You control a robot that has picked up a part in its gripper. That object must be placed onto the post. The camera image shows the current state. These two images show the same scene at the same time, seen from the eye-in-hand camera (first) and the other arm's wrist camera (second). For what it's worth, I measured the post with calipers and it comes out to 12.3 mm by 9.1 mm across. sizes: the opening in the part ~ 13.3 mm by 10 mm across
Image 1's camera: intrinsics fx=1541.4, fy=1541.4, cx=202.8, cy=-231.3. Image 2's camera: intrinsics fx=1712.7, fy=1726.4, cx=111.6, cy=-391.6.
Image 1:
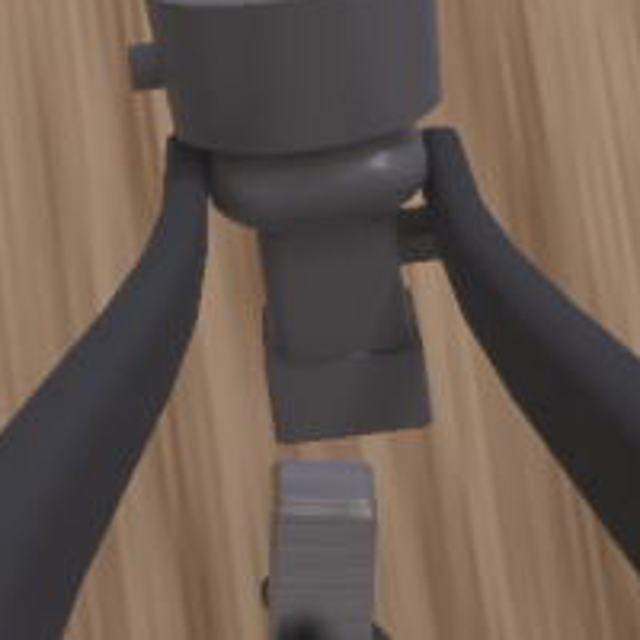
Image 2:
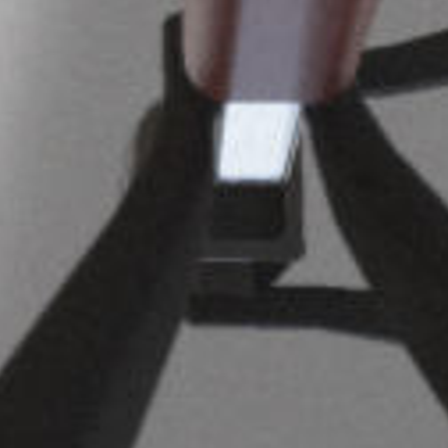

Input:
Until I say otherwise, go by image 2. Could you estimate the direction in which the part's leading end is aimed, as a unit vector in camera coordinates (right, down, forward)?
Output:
[0.05, -0.36, -0.93]

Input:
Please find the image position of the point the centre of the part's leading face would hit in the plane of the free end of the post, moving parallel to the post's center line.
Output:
(245, 157)

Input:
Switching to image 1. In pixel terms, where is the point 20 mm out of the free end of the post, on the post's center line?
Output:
(328, 329)

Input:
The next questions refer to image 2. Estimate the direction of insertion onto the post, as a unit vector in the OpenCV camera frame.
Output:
[-0.03, -0.51, -0.86]

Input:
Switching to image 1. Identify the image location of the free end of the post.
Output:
(323, 479)

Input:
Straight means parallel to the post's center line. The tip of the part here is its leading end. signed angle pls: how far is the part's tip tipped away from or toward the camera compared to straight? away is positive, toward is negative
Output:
-3°

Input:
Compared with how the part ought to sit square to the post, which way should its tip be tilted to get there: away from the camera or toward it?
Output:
Away from the camera

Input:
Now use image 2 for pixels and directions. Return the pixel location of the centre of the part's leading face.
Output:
(242, 179)

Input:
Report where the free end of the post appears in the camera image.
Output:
(245, 132)

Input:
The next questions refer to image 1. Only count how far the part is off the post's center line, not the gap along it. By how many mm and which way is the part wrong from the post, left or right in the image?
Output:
2.8 mm right

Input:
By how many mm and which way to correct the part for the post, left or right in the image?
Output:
2.8 mm left

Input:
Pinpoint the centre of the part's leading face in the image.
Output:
(350, 400)

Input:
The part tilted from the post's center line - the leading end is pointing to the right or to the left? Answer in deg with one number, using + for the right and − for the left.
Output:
10

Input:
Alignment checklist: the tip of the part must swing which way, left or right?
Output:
left

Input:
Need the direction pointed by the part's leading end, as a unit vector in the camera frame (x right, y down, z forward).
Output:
[0.15, 0.98, 0.16]

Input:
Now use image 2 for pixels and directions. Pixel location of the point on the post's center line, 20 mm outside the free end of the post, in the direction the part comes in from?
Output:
(239, 172)

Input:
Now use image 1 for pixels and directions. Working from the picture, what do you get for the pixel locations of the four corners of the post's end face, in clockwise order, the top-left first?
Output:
(281, 459), (363, 461), (367, 499), (282, 497)

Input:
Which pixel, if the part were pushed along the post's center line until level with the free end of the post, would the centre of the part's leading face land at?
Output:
(347, 479)

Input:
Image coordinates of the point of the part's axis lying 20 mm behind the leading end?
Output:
(327, 241)
